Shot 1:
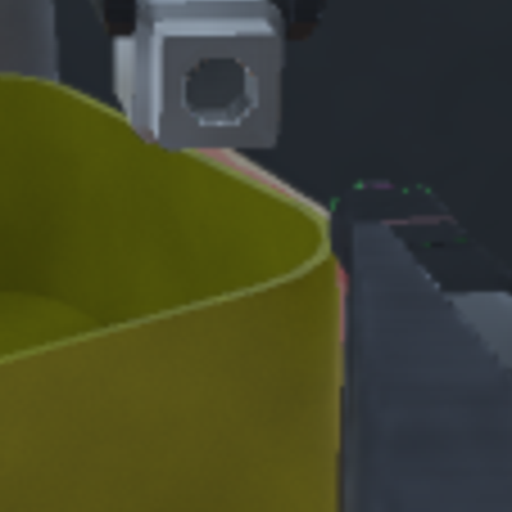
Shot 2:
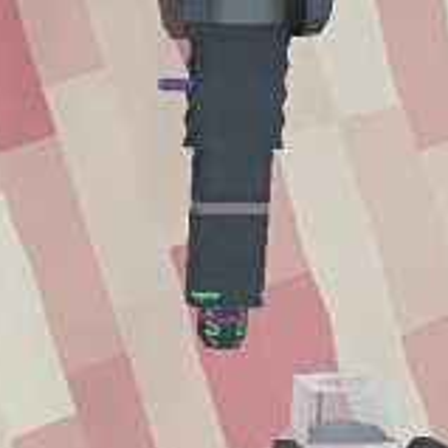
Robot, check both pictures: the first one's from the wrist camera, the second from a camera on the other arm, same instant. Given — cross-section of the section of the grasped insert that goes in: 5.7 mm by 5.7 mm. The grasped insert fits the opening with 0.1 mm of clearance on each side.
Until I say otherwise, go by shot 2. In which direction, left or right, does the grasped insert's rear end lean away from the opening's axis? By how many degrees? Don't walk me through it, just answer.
1.9° right

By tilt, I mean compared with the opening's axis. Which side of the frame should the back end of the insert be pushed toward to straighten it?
Left

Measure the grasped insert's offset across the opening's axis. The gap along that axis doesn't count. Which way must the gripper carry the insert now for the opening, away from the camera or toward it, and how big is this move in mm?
Toward the camera, 6.7 mm.

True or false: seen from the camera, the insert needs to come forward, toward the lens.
True

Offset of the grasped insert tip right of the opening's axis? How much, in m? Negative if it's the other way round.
-0.0149

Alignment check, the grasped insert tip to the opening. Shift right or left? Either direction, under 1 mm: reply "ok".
right

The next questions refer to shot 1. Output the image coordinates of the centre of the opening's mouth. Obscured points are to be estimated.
[219, 92]

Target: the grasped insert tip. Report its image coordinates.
[371, 207]

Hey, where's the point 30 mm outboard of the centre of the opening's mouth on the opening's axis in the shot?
[275, 180]

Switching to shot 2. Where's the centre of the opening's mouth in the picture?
[344, 381]

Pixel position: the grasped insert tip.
[220, 346]

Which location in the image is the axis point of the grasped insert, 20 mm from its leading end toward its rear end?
[230, 183]

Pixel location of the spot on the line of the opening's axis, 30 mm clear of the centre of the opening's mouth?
[356, 124]

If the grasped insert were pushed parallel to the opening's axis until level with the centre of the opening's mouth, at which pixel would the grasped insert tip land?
[220, 368]

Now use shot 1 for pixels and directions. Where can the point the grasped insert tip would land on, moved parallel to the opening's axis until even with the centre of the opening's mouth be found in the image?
[365, 198]
